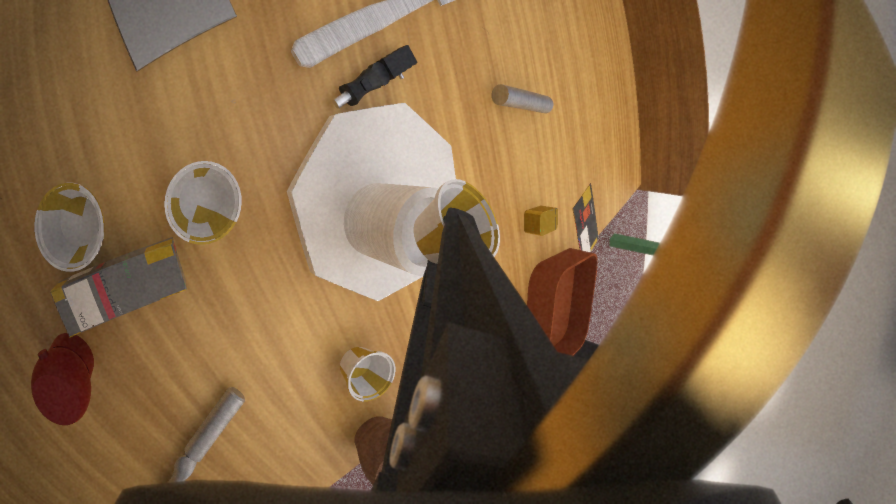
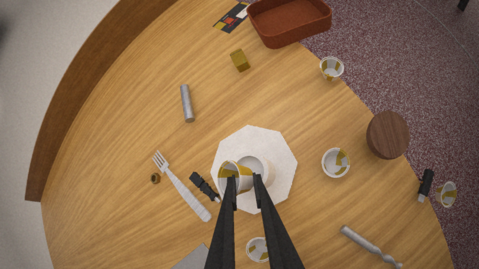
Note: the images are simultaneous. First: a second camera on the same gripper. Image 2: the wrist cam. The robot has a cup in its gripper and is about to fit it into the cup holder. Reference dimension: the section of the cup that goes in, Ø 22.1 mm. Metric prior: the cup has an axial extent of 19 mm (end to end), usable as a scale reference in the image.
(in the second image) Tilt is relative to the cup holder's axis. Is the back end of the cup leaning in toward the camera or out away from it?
away
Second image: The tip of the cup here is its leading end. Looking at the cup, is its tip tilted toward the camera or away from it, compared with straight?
toward
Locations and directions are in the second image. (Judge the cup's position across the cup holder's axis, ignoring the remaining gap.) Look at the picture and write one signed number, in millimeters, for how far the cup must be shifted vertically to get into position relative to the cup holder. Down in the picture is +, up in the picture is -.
-7.5 mm
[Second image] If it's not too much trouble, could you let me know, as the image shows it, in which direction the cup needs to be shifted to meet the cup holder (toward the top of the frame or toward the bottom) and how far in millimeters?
Toward the top of the frame, 7.5 mm
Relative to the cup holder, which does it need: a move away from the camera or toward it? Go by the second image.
away
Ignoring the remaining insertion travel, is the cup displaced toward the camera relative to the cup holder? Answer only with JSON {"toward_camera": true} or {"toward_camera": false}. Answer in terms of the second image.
{"toward_camera": true}
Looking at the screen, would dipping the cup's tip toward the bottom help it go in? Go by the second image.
Yes
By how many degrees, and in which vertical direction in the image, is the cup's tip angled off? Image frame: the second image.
5° up
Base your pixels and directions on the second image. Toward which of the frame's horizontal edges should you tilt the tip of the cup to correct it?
Toward the bottom edge
